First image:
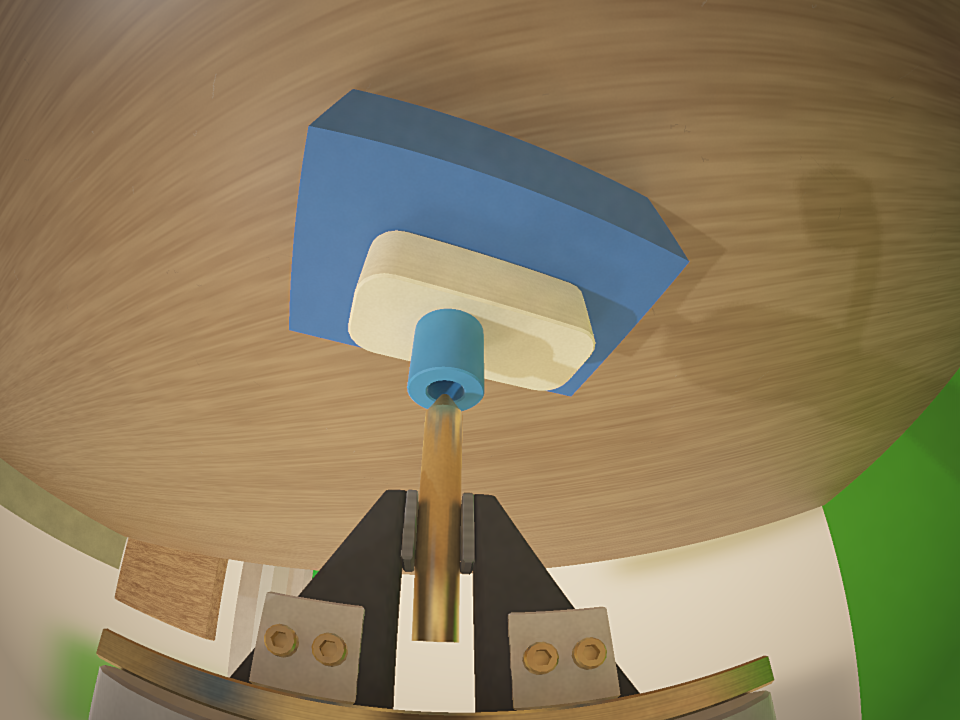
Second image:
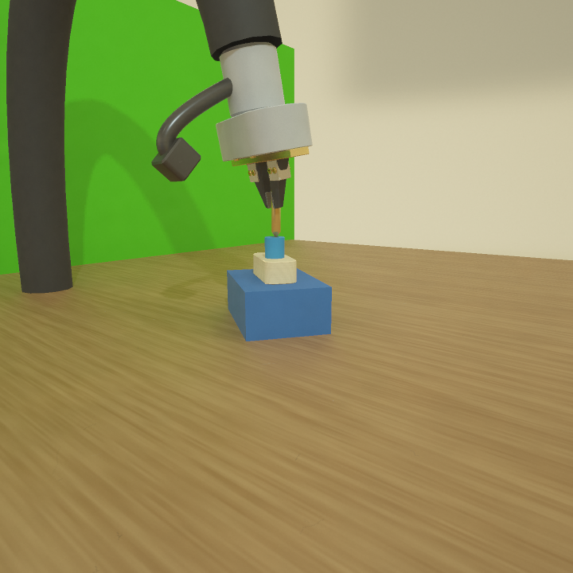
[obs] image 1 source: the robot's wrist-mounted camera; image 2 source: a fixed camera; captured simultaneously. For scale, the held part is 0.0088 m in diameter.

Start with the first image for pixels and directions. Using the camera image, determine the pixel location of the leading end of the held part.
(445, 396)
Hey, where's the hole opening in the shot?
(445, 392)
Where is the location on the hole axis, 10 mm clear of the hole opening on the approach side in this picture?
(443, 428)
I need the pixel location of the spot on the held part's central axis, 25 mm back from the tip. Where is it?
(440, 493)
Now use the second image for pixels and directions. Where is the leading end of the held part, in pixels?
(276, 236)
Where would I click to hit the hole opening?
(274, 237)
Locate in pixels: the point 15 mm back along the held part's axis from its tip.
(275, 220)
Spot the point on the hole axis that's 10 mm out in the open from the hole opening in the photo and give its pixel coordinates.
(274, 226)
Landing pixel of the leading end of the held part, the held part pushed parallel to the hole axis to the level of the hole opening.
(276, 237)
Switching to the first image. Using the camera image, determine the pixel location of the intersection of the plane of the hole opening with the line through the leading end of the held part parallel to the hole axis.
(445, 396)
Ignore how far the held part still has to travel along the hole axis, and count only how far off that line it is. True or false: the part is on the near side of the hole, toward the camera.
False
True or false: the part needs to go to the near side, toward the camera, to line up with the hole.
True
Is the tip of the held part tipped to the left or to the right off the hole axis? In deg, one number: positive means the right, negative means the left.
0
